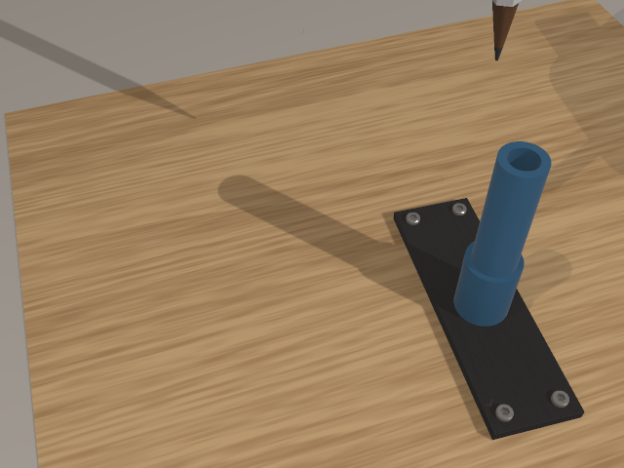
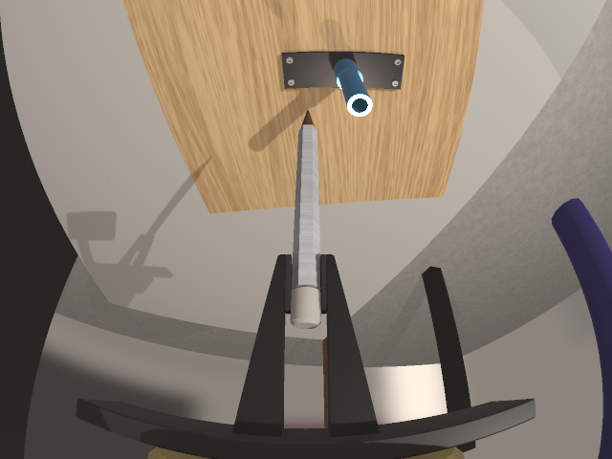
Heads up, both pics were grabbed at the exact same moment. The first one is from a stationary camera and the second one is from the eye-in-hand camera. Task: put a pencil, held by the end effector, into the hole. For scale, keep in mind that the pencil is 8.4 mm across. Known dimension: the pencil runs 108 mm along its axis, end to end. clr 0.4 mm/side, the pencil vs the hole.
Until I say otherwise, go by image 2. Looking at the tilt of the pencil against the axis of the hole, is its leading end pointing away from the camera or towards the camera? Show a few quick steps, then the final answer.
If it were straight, the pencil would be seen about 26° from end-on
It's seen about 30° from end-on
Its back end leans 30 - 26 = 4° away from the camera, so its leading end points towards the camera
Final answer: towards
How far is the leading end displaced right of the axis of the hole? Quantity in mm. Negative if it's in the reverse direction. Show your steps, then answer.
Leading end at [308, 110], hole at [359, 105]
Gap along the axis ≈ 11.4 mm
Pushed straight in, it lands at [307, 101]
Its miss has a component of 50.4 px left
Scale that way ≈ 1.8 px/mm
Offset = 50.4 / 1.8 = 28.0 mm
Final answer: -28.0
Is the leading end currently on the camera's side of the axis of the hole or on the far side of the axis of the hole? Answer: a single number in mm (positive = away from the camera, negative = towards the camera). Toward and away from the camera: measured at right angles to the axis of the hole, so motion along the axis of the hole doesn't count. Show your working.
Image 2: leading end at [308, 110], hole at [359, 105]
Image 1: leading end at [496, 60], hole at [524, 159]
Let g be the gap along the axis, d the offset away from image 2's camera, and s the offset to the right in image 2
s ≈ -28.0 mm
In image 2 it looks -6.7 mm out along the axis: 0.45 g + 0.88 d + 0.17 s = -6.7
In image 1 it looks 25.0 mm out along the axis: 0.75 g - 0.49 d - 0.45 s = 25.0
Solving: g = 11.3 mm, d = -8.0 mm
Final answer: -8.0
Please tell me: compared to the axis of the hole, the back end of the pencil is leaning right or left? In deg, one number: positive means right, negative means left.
-1
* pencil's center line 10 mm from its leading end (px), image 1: [501, 29]
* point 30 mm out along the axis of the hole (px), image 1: [551, 67]
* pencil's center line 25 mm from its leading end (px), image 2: [307, 137]
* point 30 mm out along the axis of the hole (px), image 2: [369, 132]
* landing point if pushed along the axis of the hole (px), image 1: [489, 92]
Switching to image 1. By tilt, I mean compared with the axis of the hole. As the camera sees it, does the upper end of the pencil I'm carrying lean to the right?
No
